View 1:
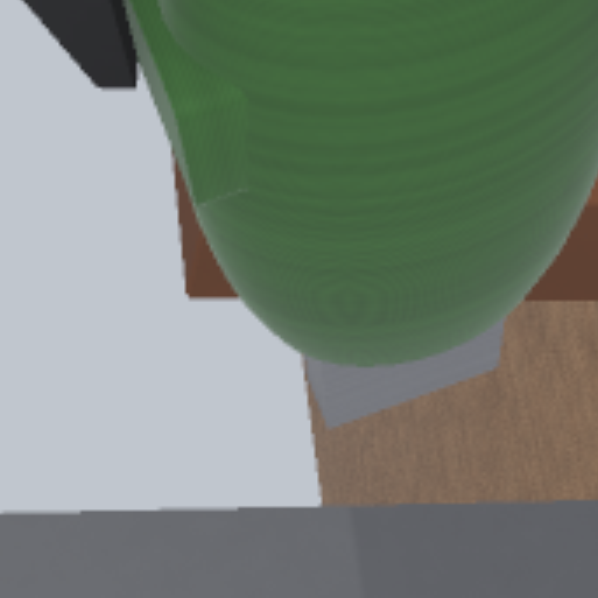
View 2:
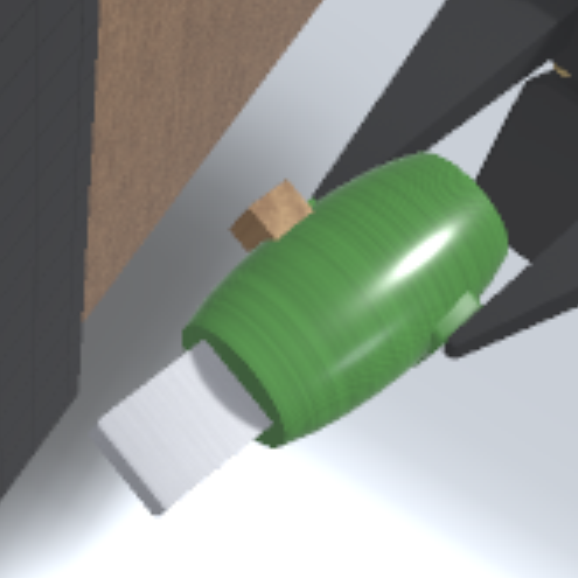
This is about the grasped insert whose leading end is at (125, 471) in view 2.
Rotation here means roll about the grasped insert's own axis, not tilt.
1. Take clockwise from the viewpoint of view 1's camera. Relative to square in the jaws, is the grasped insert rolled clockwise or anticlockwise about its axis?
anticlockwise

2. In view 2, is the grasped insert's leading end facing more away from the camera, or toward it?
toward
